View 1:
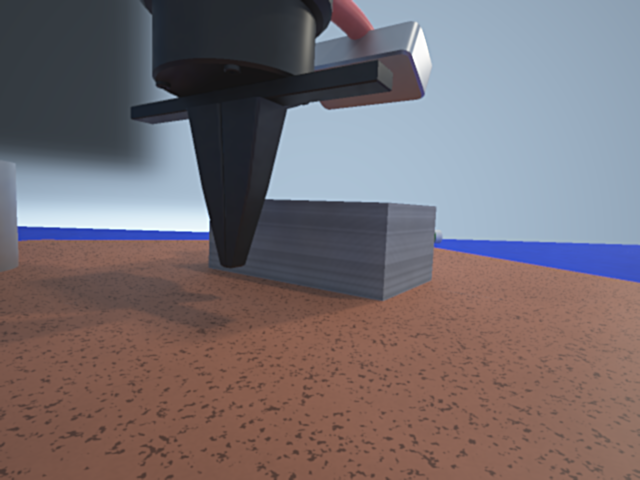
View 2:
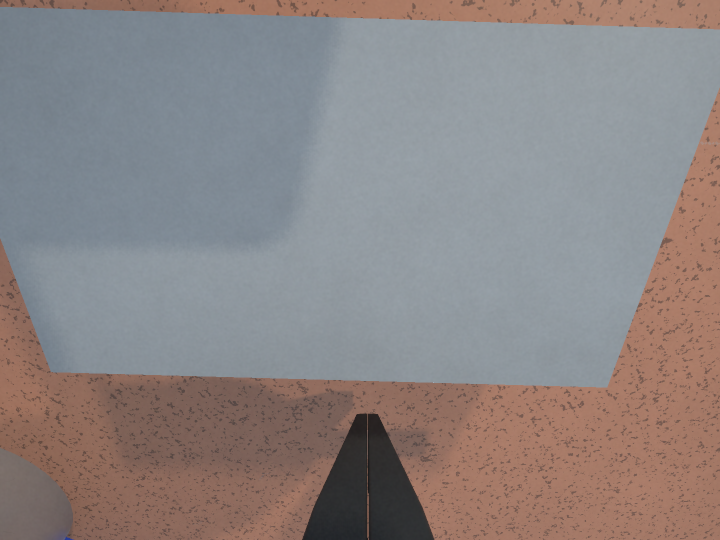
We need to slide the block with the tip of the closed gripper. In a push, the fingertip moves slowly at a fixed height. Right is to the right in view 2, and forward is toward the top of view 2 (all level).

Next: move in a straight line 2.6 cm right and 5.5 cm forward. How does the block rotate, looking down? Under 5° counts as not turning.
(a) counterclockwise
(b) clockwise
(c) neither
a

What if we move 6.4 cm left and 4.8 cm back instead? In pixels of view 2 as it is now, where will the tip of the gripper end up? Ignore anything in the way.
(178, 522)
